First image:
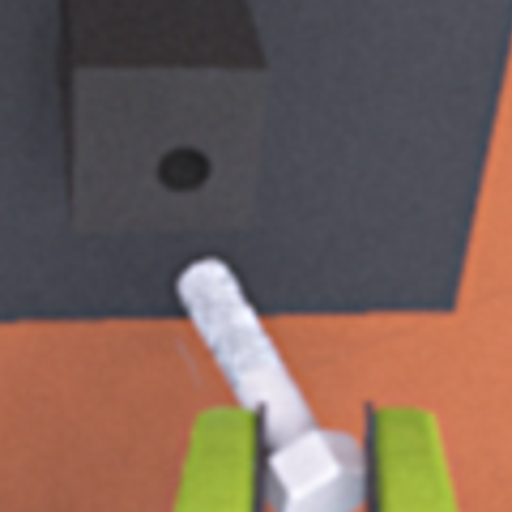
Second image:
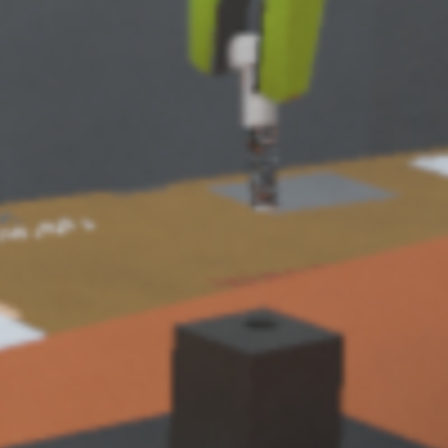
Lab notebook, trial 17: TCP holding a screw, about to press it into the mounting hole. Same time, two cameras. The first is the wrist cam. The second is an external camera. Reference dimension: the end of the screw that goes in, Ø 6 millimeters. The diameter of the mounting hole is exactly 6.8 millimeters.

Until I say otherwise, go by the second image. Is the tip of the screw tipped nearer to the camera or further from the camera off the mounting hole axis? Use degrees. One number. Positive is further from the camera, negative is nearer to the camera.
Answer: -18
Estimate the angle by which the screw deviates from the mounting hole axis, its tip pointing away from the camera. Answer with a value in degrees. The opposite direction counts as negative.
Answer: -18
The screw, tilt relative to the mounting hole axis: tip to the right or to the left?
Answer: right
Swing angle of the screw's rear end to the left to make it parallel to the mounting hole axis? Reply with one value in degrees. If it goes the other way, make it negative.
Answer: -5
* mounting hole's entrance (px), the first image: (183, 170)
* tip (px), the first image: (202, 280)
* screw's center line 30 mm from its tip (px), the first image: (317, 481)
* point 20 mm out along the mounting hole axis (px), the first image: (203, 268)
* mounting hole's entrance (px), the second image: (261, 324)
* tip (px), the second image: (265, 210)
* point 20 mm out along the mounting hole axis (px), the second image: (265, 223)
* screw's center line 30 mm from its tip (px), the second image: (256, 53)
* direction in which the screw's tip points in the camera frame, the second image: [0.04, 0.99, -0.13]
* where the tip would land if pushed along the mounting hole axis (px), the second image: (261, 325)
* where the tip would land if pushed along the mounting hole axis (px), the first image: (180, 167)
